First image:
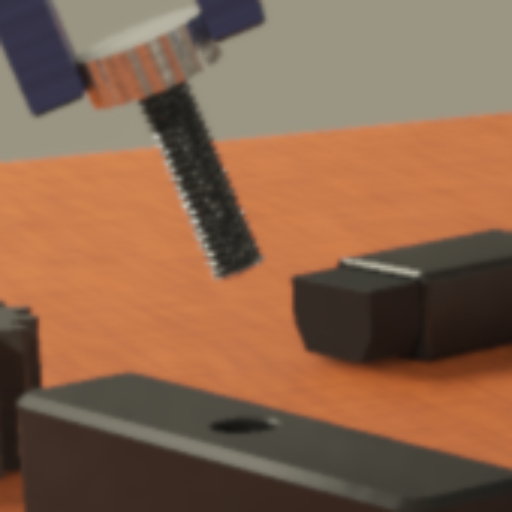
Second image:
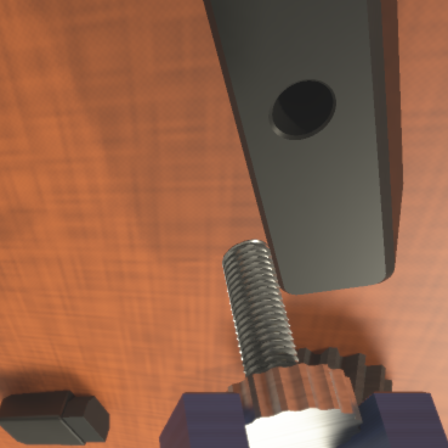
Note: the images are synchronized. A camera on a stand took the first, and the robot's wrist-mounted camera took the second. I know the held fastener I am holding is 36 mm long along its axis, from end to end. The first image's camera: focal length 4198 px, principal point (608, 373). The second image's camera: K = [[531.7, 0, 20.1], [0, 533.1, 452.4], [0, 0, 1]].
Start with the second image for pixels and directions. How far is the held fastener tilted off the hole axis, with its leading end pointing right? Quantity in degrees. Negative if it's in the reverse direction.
-20

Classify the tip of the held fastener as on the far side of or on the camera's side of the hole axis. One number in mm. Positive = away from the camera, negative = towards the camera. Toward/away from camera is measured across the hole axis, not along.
13.1

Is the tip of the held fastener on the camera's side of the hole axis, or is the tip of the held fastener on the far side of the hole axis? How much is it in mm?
13.1 mm to the far side
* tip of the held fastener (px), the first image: (239, 269)
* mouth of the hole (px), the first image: (244, 425)
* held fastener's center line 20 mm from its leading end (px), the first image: (182, 138)
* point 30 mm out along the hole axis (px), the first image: (233, 208)
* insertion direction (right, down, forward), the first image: [0.03, 0.98, 0.21]
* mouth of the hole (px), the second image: (301, 111)
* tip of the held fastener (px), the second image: (245, 255)
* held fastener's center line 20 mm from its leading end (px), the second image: (267, 351)
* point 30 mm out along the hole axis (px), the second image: (272, 243)
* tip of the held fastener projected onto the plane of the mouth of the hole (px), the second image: (263, 181)
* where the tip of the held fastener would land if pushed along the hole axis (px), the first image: (246, 403)
